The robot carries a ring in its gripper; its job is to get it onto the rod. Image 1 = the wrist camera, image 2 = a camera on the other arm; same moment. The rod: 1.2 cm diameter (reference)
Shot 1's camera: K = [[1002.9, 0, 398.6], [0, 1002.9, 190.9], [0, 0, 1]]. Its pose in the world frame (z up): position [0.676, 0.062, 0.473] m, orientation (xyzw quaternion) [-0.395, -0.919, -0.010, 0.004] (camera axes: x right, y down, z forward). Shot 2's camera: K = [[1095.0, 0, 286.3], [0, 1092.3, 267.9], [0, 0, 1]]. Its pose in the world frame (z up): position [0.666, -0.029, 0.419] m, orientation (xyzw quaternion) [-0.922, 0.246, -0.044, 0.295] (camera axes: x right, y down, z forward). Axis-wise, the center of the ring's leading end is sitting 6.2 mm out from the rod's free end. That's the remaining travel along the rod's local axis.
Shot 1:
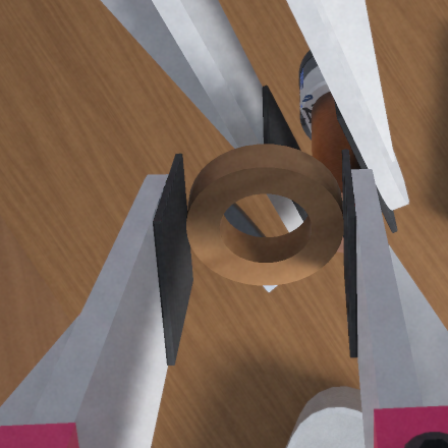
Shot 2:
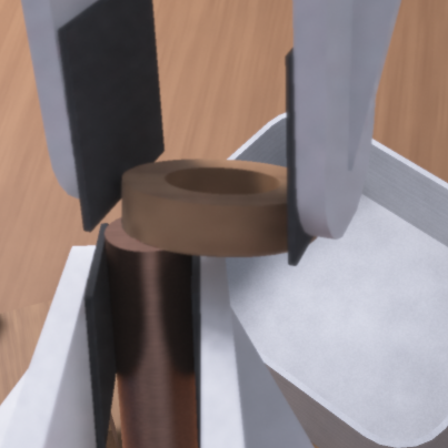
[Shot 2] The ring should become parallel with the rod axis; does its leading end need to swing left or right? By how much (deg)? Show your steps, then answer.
Leading end at [220, 228]
10 mm back along its center line: [224, 150]
If it were straight, that would be at [218, 155]
The difference has a component of 6.0 px right
At about 8.17 px/mm, that's 6.0 / 8.17 = 0.7 mm
Its tail end leans asin(0.7 / 10) = 4° that way, so its leading end points left
=> 4 degrees right
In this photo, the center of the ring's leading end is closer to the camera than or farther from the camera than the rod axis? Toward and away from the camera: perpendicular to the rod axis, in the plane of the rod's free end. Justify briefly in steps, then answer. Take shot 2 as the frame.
Shot 2: leading end at [220, 228], rod at [148, 230]
Shot 1: leading end at [266, 204], rod at [348, 223]
Let g be the gap along the axis, d the offset away from shot 2's camera, and s the offset to the right in shot 2
s ≈ 9.4 mm
In shot 2 it looks -0.2 mm out along the axis: 0.89 g + 0.46 d - 0.02 s = -0.2
In shot 1 it looks -4.3 mm out along the axis: 0.48 g + 0.82 d + 0.3 s = -4.3
Solving: g = 6.4 mm, d = -12.4 mm
=> Closer
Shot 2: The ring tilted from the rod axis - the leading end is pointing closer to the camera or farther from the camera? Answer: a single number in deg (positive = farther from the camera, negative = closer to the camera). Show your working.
Leading end at [220, 228]
10 mm back along its center line: [224, 150]
If it were straight, that would be at [218, 155]
The difference has a component of 6.3 px farther from the camera
At about 3.26 px/mm, that's 6.3 / 3.26 = 1.9 mm
Its tail end leans asin(1.9 / 10) = 11° that way, so its leading end points closer to the camera
=> -11
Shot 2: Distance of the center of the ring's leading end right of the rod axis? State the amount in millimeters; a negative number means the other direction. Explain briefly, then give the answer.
Leading end at [220, 228], rod at [148, 230]
Gap along the axis ≈ 6.2 mm
Pushed straight on, it lands at [221, 271]
Its miss has a component of 71.1 px right
Scale that way ≈ 7.53 px/mm
Offset = 71.1 / 7.53 = 9.4 mm
=> 9.4
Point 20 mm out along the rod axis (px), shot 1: [353, 284]
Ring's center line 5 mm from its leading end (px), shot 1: [266, 224]
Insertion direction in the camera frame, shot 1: [-0.09, -0.45, 0.89]
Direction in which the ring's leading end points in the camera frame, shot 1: [-0.09, -0.63, 0.77]
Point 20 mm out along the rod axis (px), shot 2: [140, 93]
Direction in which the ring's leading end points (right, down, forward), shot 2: [-0.06, 0.95, 0.30]
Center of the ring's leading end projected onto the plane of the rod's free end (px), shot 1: [267, 187]
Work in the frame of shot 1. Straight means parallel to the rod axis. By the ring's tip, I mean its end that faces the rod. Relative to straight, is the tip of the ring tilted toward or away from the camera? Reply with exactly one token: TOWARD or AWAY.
TOWARD
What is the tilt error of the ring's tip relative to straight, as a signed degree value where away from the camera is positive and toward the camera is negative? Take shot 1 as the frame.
-12°
